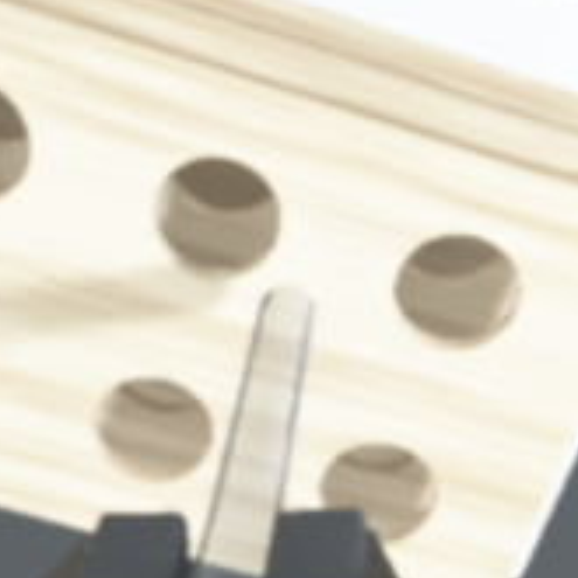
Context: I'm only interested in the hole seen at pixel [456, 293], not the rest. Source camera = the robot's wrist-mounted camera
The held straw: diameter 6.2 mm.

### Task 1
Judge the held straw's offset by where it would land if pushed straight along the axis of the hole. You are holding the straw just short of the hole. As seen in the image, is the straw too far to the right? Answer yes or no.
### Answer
No

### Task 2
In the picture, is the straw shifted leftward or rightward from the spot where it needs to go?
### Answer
It's shifted leftward.

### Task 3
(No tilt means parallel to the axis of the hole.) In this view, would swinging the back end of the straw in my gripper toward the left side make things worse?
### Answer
Yes

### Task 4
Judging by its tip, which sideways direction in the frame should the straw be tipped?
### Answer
Left

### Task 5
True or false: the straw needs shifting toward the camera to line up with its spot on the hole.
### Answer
False

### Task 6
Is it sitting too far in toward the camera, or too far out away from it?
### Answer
Too far in toward the camera

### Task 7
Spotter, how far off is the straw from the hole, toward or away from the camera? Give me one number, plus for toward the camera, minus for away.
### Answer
+3.3 mm

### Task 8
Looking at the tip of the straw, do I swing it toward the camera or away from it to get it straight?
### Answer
Toward

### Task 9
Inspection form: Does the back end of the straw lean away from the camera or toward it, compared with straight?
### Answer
The back end leans 3° toward the camera.
